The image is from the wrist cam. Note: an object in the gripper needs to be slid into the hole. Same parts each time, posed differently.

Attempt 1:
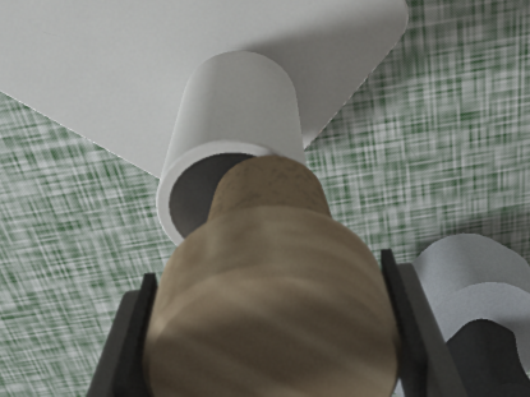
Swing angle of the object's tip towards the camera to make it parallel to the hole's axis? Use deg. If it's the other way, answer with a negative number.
3
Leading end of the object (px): (269, 204)
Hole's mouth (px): (233, 207)
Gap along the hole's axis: 0.0006 m

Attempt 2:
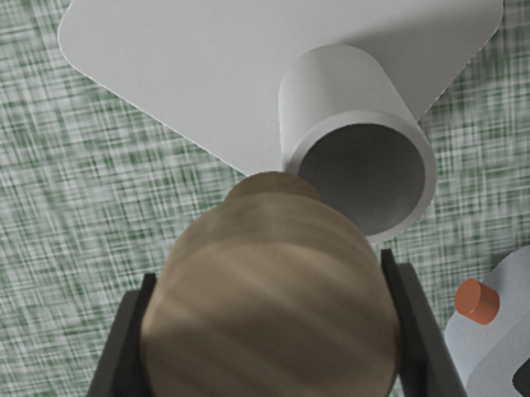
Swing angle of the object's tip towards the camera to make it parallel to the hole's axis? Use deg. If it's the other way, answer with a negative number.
8
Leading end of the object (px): (273, 223)
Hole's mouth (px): (361, 182)
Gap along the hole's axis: 0.0016 m

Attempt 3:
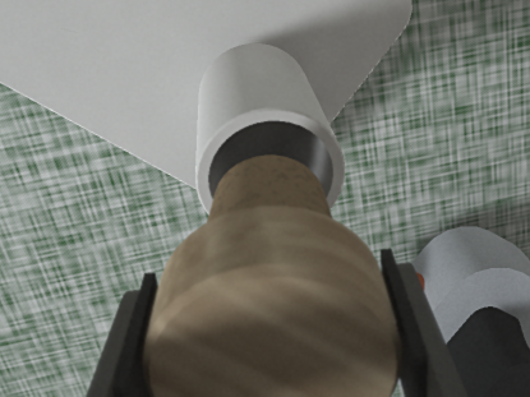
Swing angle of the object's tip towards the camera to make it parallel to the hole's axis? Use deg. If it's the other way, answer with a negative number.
-1
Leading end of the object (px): (269, 204)
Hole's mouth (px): (271, 178)
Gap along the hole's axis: 0.0051 m

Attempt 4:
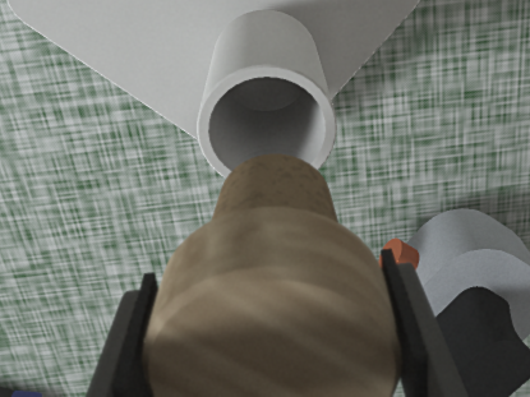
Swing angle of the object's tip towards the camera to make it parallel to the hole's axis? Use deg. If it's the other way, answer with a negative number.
-1
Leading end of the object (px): (275, 202)
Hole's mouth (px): (267, 131)
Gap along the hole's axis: 0.0158 m

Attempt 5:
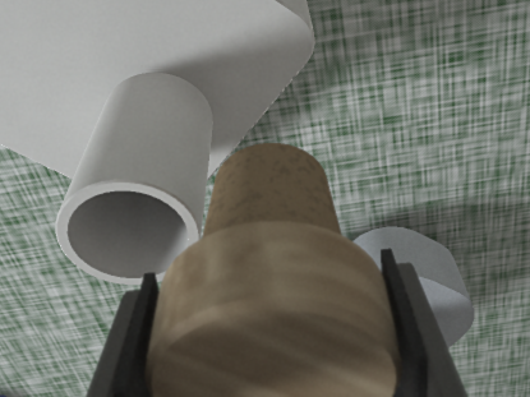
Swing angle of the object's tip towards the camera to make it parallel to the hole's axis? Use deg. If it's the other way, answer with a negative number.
-2
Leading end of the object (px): (271, 187)
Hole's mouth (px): (128, 236)
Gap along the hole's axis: 0.0055 m

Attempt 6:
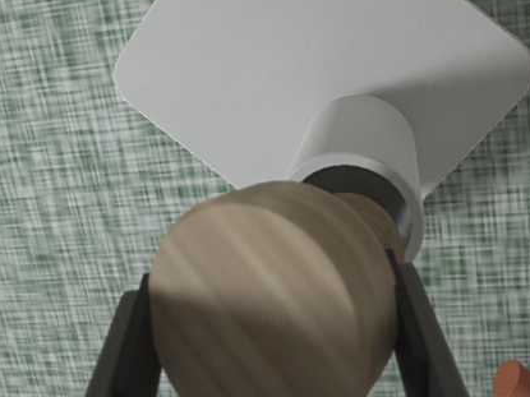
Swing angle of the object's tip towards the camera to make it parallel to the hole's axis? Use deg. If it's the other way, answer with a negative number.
11
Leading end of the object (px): (349, 248)
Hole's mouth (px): (347, 224)
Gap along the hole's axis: 0.0047 m

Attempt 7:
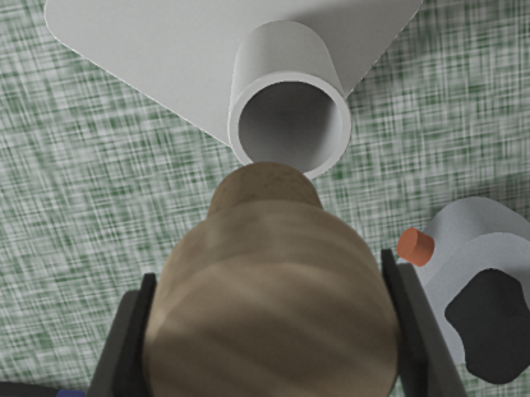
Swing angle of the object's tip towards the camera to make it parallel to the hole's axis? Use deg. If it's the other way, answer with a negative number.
3
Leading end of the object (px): (265, 211)
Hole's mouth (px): (290, 129)
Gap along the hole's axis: 0.0281 m
